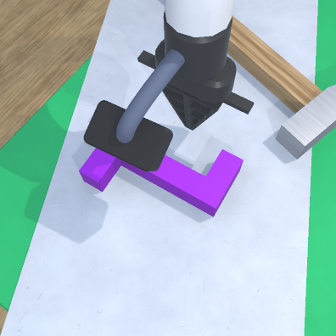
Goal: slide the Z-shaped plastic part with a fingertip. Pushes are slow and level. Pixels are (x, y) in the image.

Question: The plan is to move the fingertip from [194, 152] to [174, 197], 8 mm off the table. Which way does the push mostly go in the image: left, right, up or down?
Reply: down

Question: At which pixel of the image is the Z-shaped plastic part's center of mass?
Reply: [161, 170]

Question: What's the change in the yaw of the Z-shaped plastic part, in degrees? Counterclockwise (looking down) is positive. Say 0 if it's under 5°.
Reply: -24
